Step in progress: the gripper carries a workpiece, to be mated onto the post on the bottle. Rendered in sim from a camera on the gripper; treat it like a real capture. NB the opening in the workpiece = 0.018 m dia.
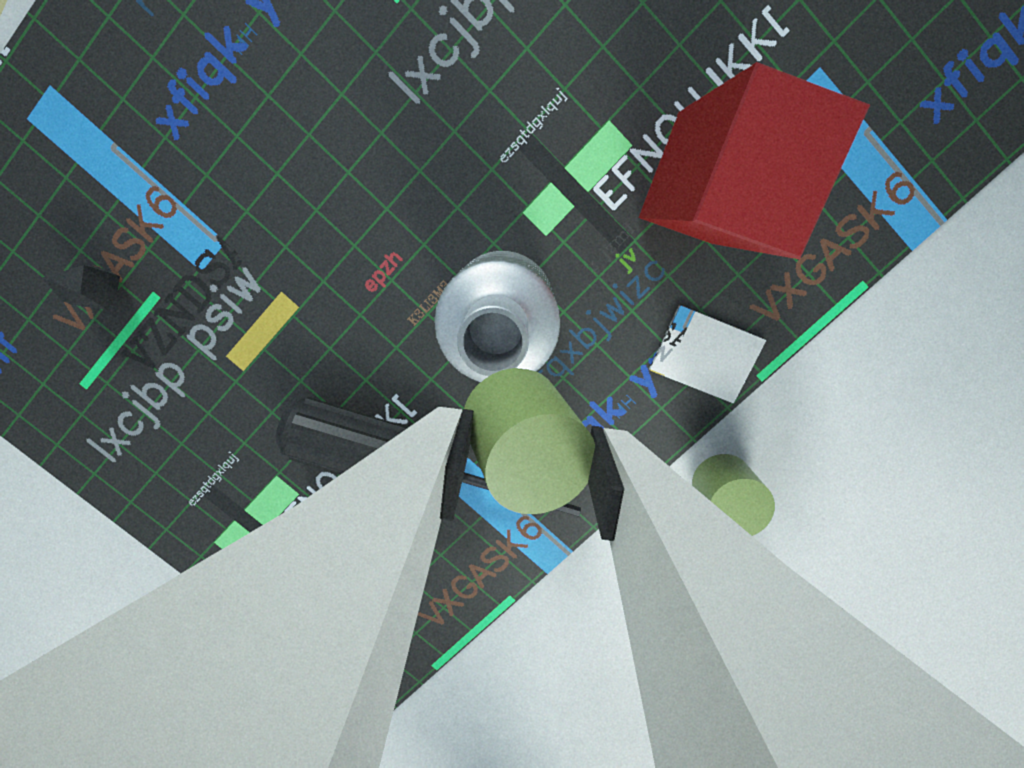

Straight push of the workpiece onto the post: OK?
Not yet. Tilt the workpiece's back end 16.2° left and 9.1° up in the image, pivoting on its leading end. Move the workpiece 4.8 mm left and 12.4 mm up in the image. Then push it straight on.
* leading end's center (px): (511, 413)
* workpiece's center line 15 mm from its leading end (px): (531, 447)
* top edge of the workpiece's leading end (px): (513, 367)
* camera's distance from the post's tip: 14.8 cm
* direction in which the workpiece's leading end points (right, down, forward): [-0.26, -0.41, 0.87]
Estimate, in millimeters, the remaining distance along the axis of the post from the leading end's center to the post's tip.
Unclear from nearly end-on: roughly 2 to 18 mm. A look from the side would settle it.
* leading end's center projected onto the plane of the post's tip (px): (513, 392)
